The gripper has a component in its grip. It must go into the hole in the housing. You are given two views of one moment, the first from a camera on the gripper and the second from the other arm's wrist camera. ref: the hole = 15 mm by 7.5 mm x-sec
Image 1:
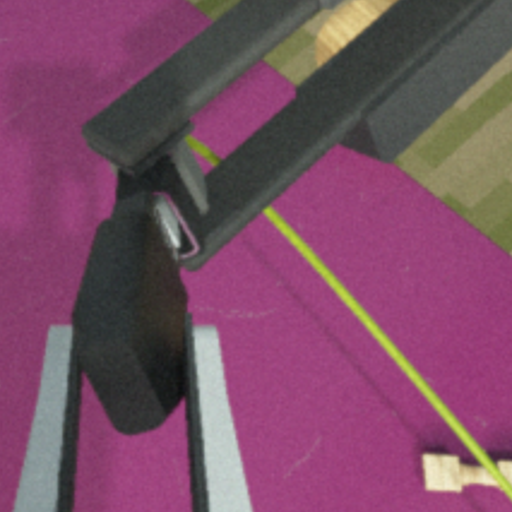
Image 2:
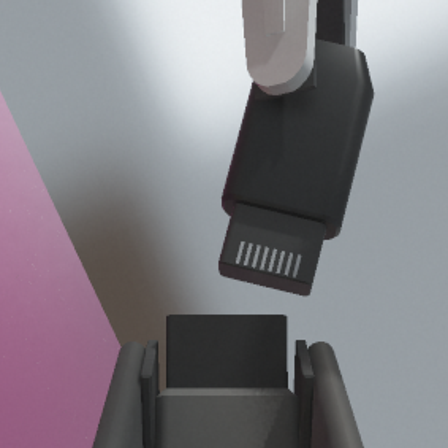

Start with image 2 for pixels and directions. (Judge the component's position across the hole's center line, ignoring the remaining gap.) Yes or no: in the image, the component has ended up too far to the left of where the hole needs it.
No
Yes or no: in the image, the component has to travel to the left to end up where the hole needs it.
Yes
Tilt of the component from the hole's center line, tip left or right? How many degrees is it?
Left, 14°
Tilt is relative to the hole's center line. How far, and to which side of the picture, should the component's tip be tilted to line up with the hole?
14° to the right
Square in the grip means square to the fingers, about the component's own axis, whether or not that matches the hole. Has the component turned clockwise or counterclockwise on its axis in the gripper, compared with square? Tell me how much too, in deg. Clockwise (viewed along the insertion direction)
Counterclockwise, 24°
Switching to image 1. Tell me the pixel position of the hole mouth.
(161, 229)
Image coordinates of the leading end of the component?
(147, 233)
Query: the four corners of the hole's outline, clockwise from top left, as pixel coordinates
(124, 206), (162, 192), (197, 250), (159, 263)
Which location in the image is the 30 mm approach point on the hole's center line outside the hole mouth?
(167, 368)
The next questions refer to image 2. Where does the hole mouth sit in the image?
(226, 323)
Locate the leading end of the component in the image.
(264, 280)
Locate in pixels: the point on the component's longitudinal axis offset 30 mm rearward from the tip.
(310, 100)
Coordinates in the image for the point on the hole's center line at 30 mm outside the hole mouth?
(226, 137)
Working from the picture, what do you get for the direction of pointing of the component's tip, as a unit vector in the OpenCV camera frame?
[-0.25, 0.96, -0.14]
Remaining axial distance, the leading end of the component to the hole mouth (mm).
6.8 mm
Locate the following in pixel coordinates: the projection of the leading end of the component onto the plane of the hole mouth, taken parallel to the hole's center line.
(264, 323)
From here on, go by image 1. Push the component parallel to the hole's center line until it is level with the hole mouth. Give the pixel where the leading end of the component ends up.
(147, 206)
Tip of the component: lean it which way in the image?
Left
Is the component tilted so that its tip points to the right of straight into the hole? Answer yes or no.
yes
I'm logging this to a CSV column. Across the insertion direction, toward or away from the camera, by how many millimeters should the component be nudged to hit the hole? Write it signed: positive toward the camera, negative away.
-5.2
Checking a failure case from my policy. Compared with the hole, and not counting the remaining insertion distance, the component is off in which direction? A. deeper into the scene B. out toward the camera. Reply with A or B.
B
